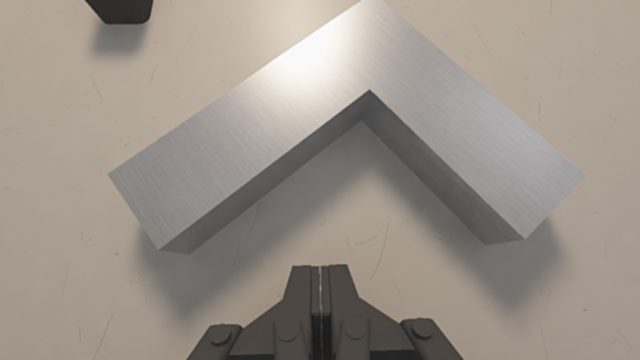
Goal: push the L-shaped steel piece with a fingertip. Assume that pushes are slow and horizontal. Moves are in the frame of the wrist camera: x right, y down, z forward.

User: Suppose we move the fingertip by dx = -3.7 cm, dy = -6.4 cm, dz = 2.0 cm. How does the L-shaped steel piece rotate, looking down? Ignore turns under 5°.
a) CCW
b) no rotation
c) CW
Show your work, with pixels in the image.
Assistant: The push goes from (320, 289) to (221, 99).
In the image, it goes mostly up.
The center of mass is at (347, 128).
The push's line passes left of the center of mass.
Pushing up, left of the center of mass, turns it clockwise.
Answer: c
